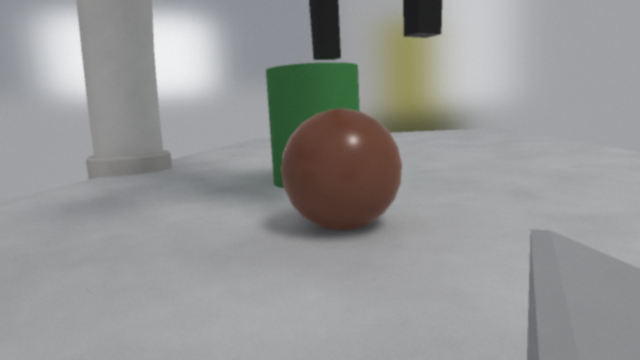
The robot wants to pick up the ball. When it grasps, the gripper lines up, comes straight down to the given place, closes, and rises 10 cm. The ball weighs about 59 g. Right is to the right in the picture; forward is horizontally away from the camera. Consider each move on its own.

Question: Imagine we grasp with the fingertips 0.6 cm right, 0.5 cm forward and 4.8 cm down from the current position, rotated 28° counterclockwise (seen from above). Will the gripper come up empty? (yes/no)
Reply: yes

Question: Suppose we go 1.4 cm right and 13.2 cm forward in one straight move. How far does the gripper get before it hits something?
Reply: About 6.7 cm

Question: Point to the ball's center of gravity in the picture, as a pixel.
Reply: (341, 169)

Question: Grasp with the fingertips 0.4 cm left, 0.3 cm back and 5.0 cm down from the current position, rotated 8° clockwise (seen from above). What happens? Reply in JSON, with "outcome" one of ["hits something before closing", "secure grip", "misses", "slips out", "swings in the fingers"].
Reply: {"outcome": "secure grip"}

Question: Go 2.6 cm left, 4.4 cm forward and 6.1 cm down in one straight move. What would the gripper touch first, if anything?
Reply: The ball

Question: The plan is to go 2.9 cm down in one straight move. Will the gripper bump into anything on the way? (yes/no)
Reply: no

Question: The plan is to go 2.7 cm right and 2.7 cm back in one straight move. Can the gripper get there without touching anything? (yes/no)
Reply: yes
